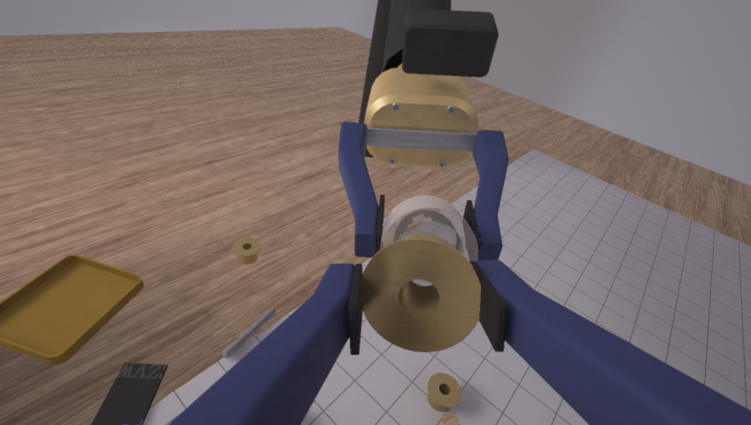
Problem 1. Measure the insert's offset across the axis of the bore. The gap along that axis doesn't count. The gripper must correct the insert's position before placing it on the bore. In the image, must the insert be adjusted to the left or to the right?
To the right

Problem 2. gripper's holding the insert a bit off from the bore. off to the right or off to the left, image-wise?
to the left

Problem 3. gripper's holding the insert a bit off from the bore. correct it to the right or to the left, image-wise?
to the right

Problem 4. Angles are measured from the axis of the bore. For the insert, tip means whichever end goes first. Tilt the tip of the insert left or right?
Left

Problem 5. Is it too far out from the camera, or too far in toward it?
Too far in toward the camera, 1.1 mm.

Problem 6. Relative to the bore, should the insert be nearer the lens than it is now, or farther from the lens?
Farther

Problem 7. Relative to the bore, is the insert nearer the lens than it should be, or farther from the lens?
Nearer
